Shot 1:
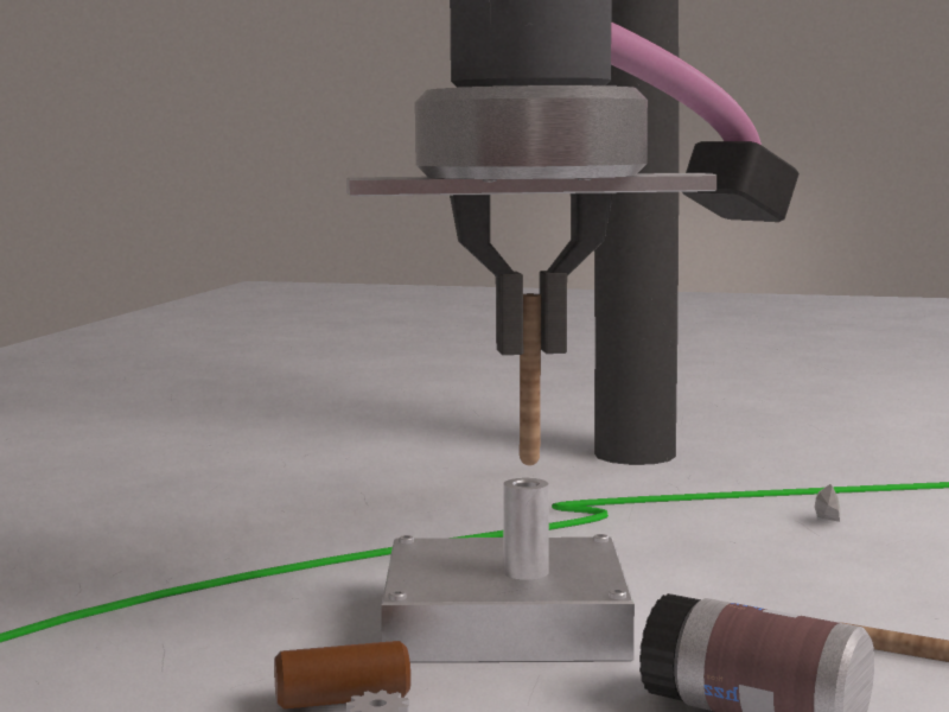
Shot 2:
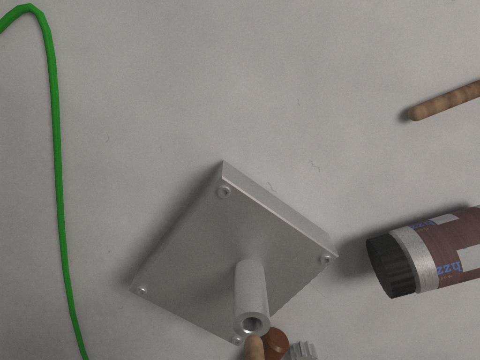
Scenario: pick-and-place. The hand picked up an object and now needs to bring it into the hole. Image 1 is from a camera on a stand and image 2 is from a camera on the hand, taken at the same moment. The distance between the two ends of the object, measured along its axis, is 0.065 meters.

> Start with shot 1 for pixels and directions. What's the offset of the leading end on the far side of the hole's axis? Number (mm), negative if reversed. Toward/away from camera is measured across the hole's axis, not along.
0.9
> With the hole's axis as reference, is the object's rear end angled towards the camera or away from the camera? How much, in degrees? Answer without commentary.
Towards, 2.0°
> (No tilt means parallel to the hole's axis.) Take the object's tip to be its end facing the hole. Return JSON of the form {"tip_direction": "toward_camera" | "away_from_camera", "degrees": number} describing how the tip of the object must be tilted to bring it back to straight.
{"tip_direction": "toward_camera", "degrees": 2.0}
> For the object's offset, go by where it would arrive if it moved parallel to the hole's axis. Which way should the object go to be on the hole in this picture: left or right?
left
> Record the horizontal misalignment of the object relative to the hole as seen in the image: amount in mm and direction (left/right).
1.3 mm right
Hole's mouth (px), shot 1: [526, 483]
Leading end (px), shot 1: [529, 465]
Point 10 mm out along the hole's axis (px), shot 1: [526, 457]
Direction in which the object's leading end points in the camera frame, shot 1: [0.00, 0.98, 0.20]
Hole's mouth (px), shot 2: [251, 325]
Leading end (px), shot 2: [252, 336]
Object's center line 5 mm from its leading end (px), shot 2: [253, 347]
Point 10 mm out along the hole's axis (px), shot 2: [252, 345]
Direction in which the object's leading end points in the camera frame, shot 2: [-0.04, -0.43, 0.90]
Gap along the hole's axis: 6.9 mm
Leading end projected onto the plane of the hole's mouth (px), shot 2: [252, 322]
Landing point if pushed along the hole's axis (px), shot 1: [529, 482]
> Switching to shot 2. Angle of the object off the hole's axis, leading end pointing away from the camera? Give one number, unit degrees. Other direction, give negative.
-1.1
